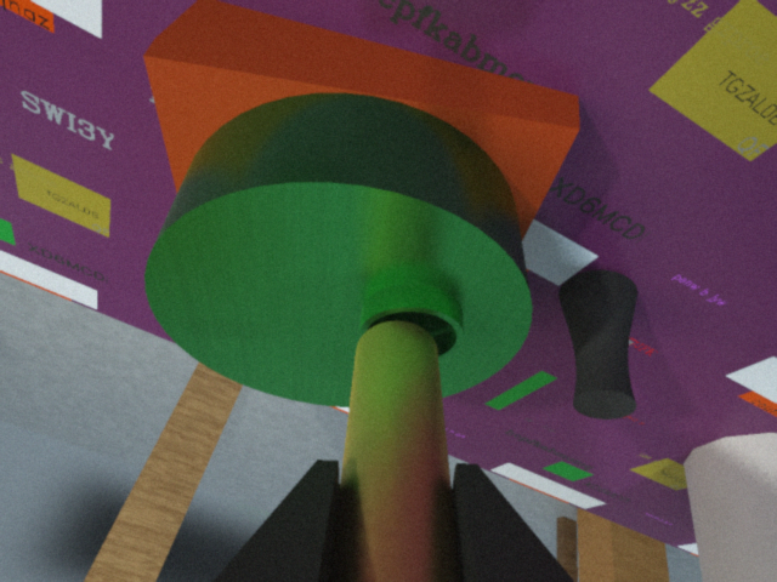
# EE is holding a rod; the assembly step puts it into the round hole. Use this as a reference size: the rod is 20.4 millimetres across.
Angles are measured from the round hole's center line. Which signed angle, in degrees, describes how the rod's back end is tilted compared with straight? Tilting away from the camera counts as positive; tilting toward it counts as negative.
-20°

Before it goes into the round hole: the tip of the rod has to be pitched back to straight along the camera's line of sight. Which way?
Toward the lens

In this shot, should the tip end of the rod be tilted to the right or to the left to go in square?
It should be tilted to the right.

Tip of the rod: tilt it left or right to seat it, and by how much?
Right by 2°

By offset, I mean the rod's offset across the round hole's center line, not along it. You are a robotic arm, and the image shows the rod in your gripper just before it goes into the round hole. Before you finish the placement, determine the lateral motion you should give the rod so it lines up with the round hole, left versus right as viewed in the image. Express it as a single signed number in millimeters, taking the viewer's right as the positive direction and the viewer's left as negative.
+4 mm

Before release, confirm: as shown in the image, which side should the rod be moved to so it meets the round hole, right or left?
Right

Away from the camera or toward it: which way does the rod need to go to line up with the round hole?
toward
